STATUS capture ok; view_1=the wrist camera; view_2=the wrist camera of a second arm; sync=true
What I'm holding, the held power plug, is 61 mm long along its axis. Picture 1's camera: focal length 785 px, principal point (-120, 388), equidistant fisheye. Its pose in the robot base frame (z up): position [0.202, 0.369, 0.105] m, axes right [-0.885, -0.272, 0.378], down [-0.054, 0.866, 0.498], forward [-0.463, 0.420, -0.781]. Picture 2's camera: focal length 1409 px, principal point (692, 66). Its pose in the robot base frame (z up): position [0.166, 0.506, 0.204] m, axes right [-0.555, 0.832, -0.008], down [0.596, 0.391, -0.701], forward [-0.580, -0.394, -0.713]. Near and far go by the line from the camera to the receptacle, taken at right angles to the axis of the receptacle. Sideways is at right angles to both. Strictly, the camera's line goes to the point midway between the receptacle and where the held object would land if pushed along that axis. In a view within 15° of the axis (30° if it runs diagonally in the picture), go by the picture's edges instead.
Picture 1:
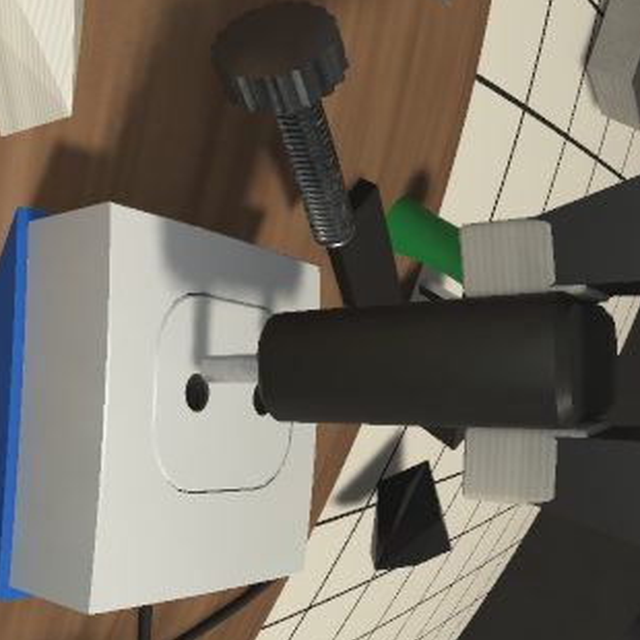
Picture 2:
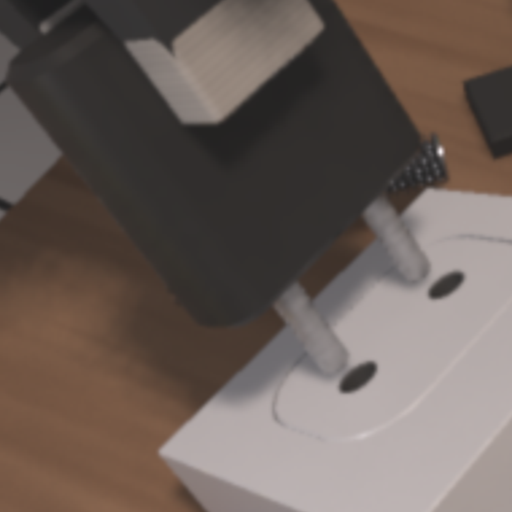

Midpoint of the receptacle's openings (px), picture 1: (232, 395)
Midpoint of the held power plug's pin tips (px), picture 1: (240, 368)
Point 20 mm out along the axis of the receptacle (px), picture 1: (332, 398)
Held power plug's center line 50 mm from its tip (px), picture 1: (525, 361)
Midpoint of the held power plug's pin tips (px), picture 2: (380, 317)
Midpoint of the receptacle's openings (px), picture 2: (403, 330)
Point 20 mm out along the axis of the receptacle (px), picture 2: (331, 226)
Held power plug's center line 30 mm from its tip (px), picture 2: (268, 159)
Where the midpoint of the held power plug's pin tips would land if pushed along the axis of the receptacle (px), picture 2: (385, 325)
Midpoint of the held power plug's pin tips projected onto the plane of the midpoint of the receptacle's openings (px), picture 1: (233, 368)

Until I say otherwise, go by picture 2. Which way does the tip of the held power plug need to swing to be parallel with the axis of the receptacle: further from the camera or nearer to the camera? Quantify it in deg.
Further, 1 deg

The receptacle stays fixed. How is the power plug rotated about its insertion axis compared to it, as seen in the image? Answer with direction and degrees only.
counterclockwise 5 degrees

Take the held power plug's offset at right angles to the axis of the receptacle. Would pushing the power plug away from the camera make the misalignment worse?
Yes

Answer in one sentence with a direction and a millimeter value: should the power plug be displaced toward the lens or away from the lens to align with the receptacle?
It should be displaced 4.2 mm toward the lens.

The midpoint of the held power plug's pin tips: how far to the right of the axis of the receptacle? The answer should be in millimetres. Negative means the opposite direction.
-1.7

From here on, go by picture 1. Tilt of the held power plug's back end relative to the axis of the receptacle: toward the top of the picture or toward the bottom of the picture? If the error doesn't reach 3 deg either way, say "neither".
neither

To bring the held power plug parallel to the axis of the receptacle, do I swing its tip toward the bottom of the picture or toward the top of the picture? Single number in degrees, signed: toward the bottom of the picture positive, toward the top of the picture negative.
-1
